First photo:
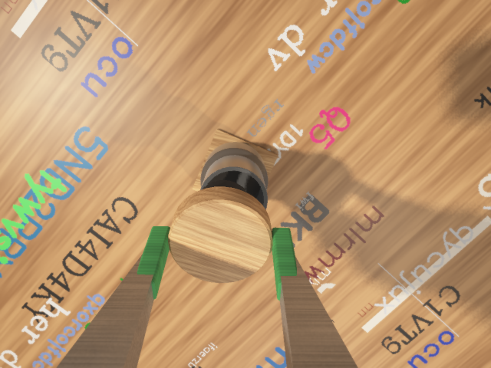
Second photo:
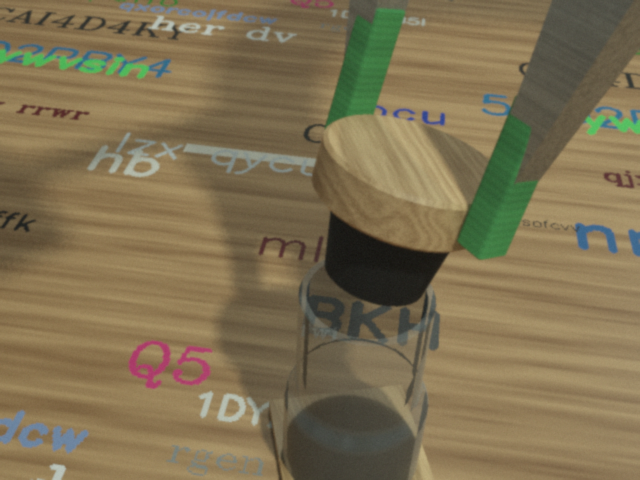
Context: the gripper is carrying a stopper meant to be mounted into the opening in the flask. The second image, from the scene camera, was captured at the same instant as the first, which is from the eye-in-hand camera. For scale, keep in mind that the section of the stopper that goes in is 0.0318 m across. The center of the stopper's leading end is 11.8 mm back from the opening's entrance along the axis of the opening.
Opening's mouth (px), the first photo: [233, 200]
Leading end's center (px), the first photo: [223, 203]
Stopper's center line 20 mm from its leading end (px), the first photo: [222, 226]
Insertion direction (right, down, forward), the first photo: [-0.02, -0.26, 0.97]
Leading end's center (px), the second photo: [374, 274]
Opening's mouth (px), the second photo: [367, 294]
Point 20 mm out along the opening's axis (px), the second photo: [373, 236]
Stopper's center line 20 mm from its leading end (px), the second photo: [398, 207]
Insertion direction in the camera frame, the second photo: [-0.04, 0.78, 0.63]
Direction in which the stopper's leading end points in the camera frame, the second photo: [-0.25, 0.83, 0.50]
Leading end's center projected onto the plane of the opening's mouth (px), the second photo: [370, 307]
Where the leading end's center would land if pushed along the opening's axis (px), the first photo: [224, 196]
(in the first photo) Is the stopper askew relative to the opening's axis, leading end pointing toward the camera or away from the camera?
Toward
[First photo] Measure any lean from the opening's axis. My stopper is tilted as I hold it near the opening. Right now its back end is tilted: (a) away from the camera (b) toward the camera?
a
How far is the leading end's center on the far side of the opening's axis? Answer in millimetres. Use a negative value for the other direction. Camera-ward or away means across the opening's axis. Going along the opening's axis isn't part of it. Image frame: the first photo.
-1.8
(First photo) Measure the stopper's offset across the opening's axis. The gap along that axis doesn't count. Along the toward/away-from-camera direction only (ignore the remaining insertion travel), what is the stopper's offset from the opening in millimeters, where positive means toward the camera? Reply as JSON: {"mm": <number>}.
{"mm": 1.8}
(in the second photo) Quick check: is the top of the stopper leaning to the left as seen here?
No.
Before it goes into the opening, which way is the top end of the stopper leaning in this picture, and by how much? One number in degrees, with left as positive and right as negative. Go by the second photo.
-11°
